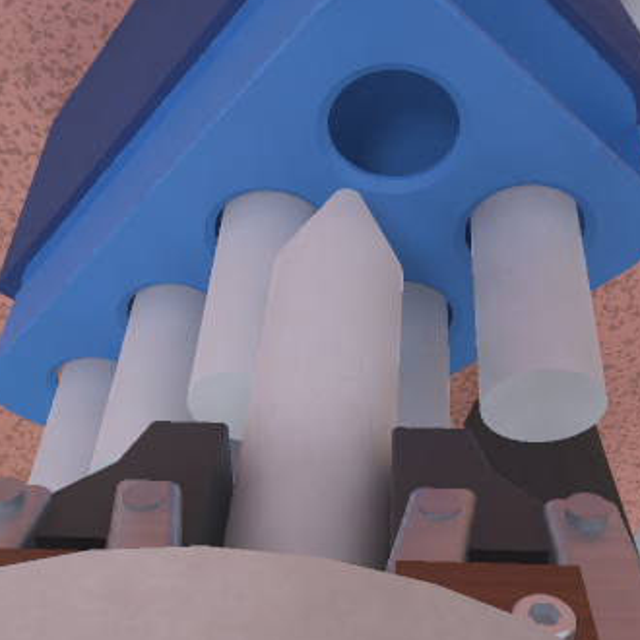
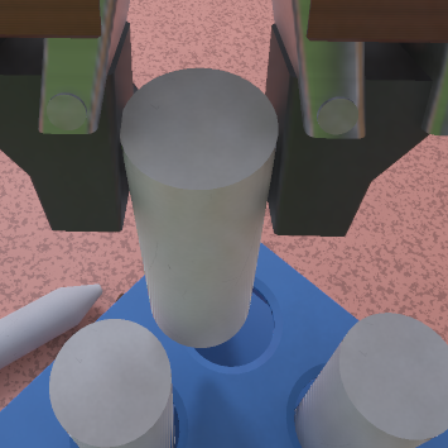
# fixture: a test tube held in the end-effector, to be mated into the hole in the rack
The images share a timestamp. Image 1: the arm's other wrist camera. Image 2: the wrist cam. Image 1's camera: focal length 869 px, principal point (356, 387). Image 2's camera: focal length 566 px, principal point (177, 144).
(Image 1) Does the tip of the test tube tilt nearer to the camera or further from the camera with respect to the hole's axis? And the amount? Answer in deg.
1.1 degrees further
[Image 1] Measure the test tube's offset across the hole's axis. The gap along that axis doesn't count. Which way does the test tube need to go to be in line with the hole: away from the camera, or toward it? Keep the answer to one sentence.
It needs to go toward the camera.
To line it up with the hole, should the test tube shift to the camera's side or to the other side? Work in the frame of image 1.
the camera's side
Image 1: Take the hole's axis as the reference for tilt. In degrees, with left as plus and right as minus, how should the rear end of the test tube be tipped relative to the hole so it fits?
-1.6°
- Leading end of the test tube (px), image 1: (347, 200)
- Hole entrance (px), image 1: (393, 132)
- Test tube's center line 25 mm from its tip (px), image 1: (334, 307)
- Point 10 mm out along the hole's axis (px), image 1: (392, 170)
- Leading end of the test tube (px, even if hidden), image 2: (200, 330)
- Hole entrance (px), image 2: (229, 318)
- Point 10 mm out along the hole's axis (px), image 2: (232, 303)
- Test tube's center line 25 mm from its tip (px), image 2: (199, 284)
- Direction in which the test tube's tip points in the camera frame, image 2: [0.03, 0.62, 0.78]
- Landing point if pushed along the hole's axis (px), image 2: (199, 344)
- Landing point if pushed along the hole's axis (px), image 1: (350, 163)
